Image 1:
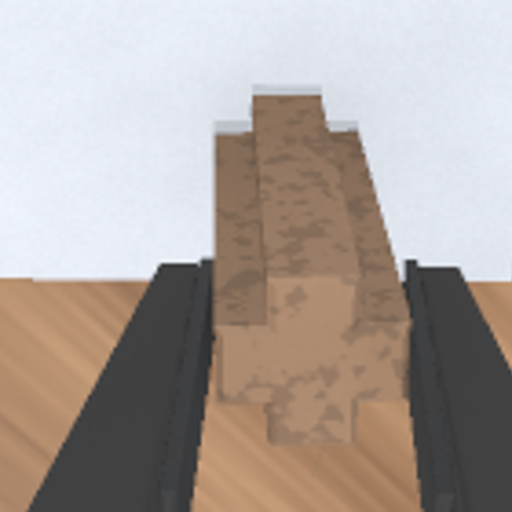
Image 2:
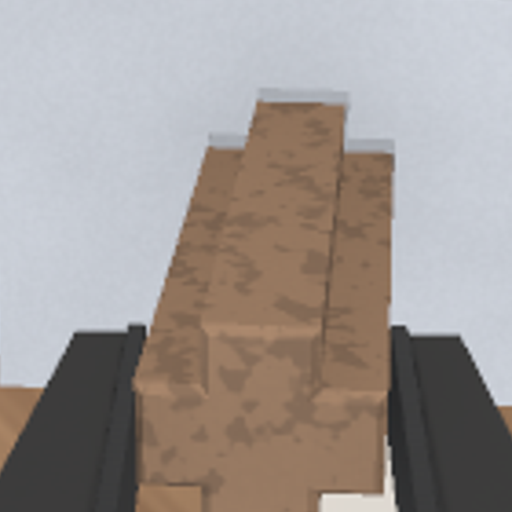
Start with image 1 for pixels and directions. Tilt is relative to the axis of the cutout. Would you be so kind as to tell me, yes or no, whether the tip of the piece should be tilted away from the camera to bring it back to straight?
No

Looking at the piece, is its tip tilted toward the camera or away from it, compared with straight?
away

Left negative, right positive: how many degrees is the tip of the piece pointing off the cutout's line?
-2°

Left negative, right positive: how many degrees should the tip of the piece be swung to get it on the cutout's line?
2°
